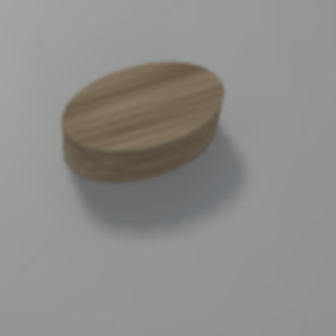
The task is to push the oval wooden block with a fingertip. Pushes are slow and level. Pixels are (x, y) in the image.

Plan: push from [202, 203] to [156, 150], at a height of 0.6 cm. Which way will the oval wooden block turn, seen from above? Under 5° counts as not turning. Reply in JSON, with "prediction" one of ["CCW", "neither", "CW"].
{"prediction": "neither"}
